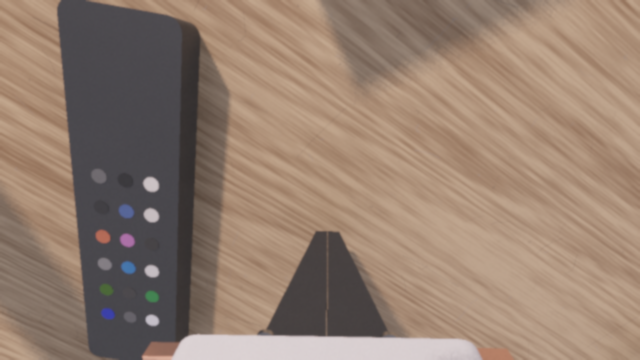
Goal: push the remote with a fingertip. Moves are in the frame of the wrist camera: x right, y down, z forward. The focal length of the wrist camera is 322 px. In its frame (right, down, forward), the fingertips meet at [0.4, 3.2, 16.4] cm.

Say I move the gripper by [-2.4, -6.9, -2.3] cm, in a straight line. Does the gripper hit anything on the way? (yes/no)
no

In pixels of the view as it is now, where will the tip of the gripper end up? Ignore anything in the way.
[273, 96]

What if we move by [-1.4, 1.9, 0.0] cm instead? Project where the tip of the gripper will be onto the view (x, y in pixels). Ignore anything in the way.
[300, 279]

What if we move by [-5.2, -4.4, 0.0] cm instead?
[224, 156]

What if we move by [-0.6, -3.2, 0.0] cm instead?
[314, 180]
